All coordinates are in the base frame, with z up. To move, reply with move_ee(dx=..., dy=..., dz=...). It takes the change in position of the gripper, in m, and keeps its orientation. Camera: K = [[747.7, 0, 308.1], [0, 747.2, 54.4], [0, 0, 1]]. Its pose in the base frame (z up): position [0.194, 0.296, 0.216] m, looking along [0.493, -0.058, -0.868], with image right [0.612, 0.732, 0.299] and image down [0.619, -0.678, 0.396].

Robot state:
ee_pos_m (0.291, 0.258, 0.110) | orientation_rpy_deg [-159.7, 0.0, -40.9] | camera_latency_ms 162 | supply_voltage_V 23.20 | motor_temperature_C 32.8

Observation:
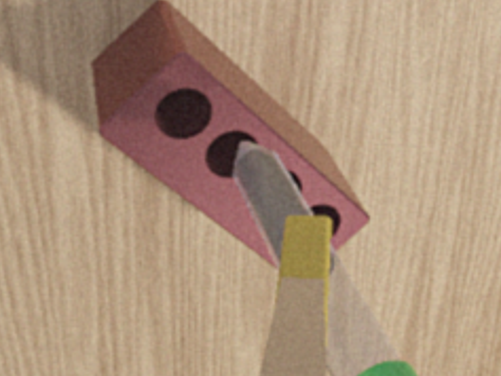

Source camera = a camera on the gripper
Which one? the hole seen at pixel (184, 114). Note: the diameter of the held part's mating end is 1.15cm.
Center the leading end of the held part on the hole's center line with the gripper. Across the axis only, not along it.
move_ee(dx=-0.009, dy=-0.008, dz=0.000)
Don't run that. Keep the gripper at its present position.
move_ee(dx=0.000, dy=0.000, dz=0.000)
